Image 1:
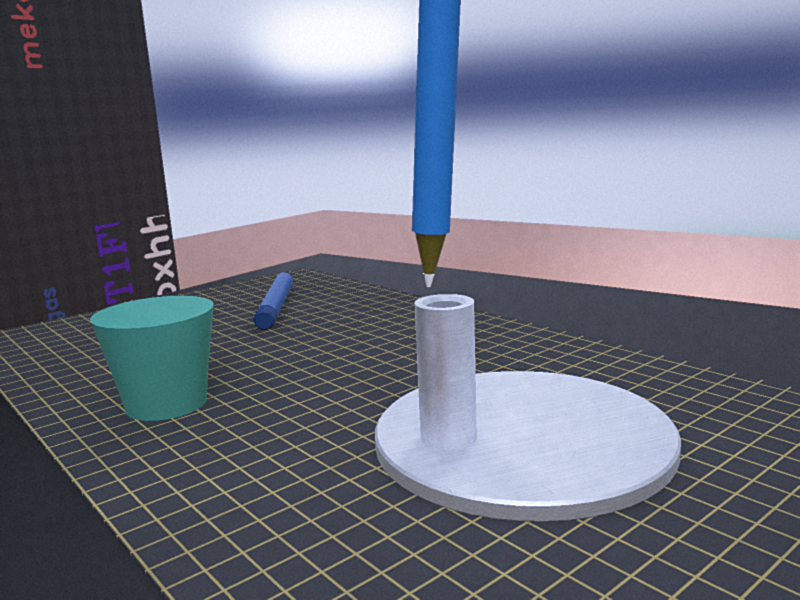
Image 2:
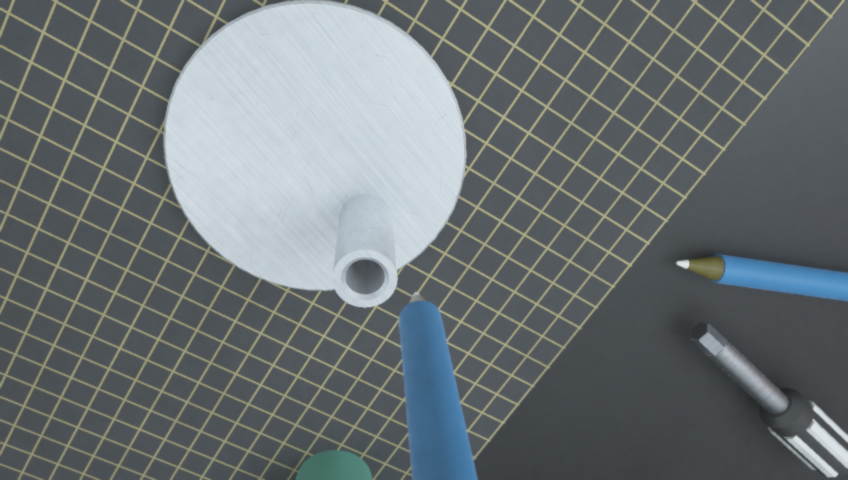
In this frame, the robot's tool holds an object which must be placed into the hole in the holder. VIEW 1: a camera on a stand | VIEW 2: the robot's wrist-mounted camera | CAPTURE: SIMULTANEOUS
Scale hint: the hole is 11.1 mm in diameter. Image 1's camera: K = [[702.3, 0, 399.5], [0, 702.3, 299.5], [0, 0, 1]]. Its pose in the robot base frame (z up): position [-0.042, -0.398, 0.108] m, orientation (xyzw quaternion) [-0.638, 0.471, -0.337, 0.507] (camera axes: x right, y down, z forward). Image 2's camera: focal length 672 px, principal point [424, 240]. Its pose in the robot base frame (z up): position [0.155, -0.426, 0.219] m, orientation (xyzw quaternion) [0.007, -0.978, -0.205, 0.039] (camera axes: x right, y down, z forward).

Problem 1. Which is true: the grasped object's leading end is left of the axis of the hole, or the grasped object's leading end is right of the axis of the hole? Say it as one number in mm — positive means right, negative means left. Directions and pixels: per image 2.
13.8

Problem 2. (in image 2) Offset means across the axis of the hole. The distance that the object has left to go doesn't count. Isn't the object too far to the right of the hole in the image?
Yes

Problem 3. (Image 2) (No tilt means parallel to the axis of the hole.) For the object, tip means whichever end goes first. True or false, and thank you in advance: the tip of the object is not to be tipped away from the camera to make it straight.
True

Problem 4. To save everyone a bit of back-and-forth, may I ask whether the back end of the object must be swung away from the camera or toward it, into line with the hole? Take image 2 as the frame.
Away

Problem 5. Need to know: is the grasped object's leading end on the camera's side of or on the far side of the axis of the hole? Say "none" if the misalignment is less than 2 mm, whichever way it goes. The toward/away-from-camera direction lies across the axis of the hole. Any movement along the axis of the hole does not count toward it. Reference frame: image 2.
none

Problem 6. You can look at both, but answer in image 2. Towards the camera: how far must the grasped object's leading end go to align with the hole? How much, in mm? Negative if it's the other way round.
1.3
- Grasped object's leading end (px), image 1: [428, 286]
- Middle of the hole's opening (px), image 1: [444, 301]
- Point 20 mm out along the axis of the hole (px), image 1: [442, 236]
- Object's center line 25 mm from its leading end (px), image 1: [432, 198]
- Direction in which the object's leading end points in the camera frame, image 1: [-0.03, 0.96, 0.28]
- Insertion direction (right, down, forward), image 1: [0.05, 0.96, 0.26]
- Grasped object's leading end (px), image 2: [416, 293]
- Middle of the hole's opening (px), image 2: [365, 279]
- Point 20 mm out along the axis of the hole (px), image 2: [364, 315]
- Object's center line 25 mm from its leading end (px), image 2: [422, 336]
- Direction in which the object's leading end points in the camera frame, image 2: [-0.07, -0.33, 0.94]
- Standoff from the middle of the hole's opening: 8.2 mm
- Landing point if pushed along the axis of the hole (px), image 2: [414, 280]
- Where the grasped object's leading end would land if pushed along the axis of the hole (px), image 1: [429, 314]
